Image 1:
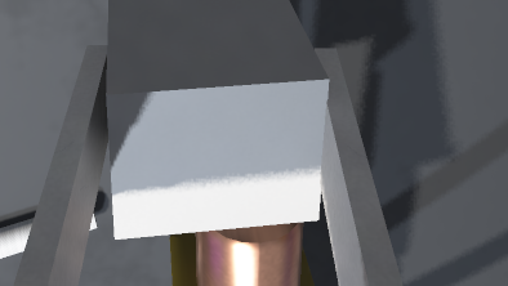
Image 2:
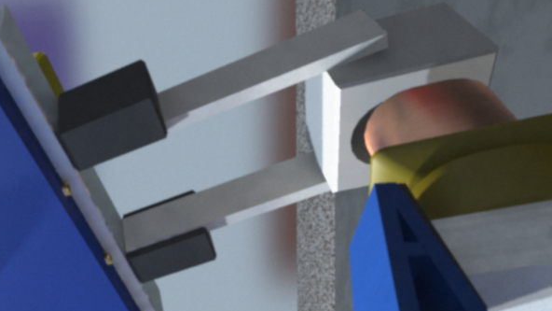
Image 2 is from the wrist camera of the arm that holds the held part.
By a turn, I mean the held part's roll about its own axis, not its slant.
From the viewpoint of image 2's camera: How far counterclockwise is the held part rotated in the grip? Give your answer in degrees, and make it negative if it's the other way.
15

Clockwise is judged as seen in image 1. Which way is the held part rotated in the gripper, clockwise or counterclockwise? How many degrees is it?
clockwise, 15 degrees
